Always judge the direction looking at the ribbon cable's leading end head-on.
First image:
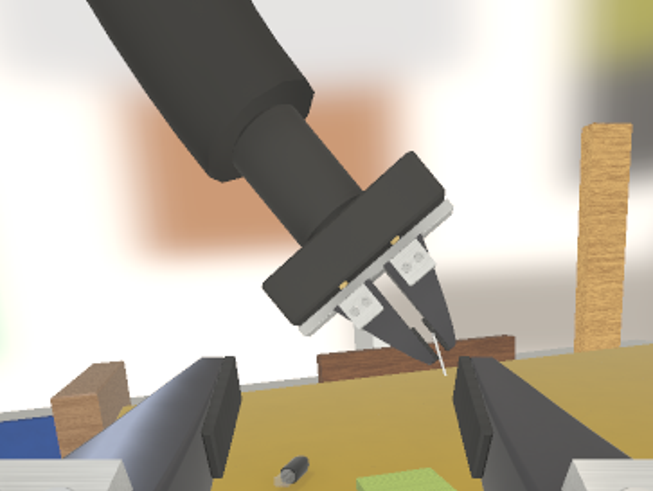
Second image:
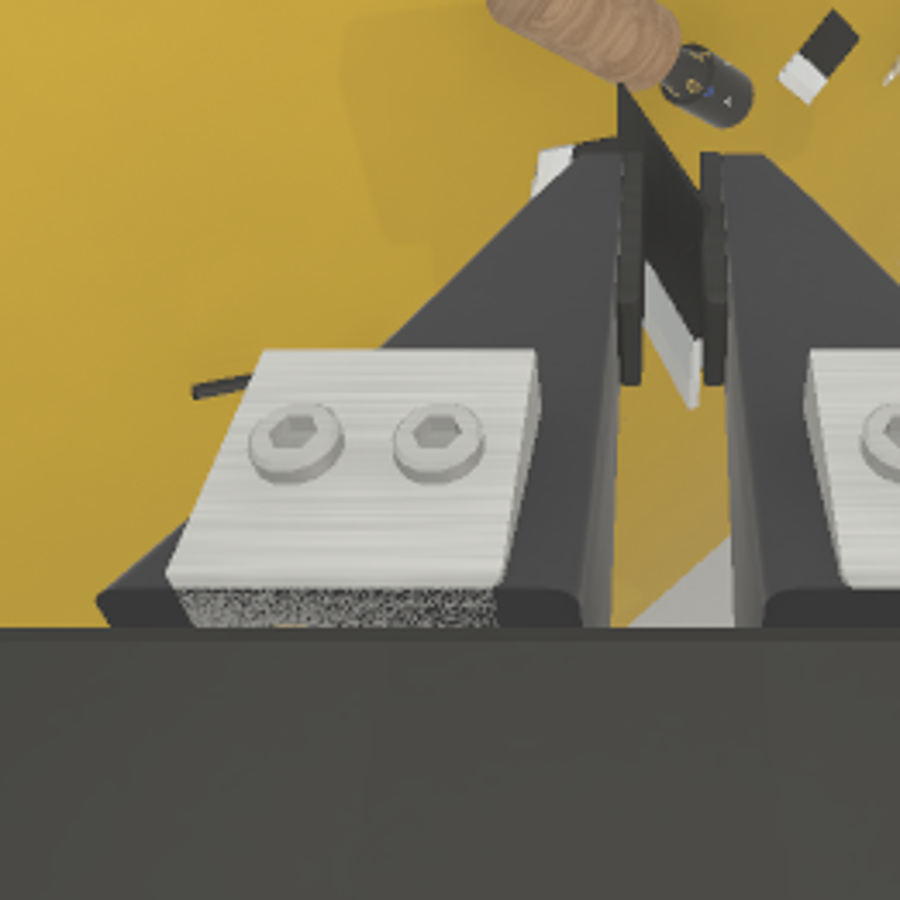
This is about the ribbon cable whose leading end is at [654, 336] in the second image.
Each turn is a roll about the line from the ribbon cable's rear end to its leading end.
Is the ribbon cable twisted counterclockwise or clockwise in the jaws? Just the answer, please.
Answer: Clockwise
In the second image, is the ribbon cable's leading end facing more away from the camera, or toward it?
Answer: Away
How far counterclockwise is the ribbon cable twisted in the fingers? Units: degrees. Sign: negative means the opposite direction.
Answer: -22
